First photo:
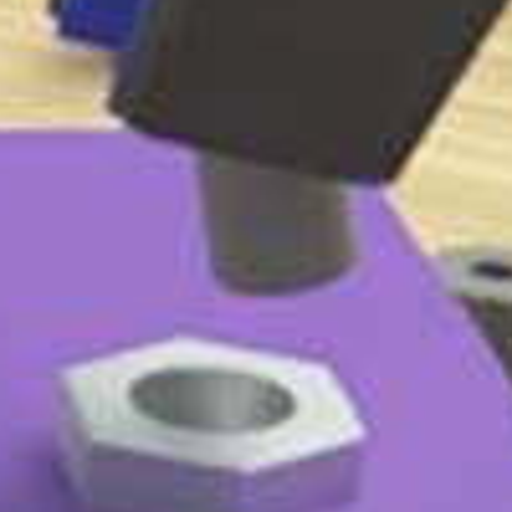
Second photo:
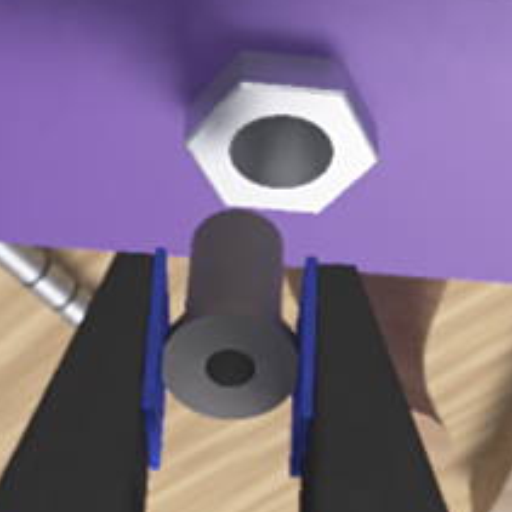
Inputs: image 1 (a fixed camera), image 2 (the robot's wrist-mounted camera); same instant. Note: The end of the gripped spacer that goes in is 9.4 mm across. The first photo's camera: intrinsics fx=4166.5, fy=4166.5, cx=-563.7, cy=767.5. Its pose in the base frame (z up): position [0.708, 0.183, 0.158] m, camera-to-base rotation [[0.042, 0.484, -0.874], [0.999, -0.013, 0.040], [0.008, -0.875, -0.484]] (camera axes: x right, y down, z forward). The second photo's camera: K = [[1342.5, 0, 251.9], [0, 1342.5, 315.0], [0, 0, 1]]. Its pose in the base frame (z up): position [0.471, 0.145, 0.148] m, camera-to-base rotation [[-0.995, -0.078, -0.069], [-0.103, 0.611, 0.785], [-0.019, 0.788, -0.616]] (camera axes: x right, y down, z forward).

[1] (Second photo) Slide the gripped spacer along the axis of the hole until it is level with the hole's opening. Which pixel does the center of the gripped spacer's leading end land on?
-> (240, 167)
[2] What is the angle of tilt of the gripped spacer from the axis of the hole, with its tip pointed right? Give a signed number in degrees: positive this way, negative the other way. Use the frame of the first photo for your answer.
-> 12.5
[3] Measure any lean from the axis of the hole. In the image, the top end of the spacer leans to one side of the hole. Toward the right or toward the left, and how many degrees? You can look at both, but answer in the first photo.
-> Toward the left, 12.5°
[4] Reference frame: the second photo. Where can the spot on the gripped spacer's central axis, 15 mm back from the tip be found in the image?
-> (231, 341)
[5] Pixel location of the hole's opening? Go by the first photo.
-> (212, 399)
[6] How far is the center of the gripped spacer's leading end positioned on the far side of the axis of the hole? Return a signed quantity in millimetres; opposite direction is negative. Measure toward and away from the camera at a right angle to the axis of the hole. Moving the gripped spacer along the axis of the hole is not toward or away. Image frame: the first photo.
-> -3.3
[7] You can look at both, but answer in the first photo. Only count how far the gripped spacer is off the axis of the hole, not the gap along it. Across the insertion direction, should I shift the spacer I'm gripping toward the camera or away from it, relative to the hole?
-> I should shift it away from the camera.
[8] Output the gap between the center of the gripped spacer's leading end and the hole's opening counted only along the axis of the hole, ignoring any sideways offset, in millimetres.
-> 11.2 mm
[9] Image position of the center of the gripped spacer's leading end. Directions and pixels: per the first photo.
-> (285, 262)
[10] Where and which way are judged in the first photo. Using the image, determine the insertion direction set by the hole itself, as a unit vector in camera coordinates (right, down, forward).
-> [-0.01, 0.87, 0.48]
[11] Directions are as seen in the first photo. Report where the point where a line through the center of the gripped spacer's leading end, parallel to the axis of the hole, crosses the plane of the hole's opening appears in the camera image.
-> (266, 424)
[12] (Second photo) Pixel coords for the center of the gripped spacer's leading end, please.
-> (237, 247)
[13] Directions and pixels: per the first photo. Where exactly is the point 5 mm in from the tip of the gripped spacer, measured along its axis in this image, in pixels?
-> (275, 191)
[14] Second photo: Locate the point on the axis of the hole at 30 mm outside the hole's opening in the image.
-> (279, 387)
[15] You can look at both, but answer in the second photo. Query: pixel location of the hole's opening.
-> (281, 153)
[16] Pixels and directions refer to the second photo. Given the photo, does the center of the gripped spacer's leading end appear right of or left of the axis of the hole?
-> Left
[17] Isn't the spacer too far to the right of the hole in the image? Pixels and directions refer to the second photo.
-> No
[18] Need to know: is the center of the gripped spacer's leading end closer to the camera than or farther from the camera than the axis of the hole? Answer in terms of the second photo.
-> Farther
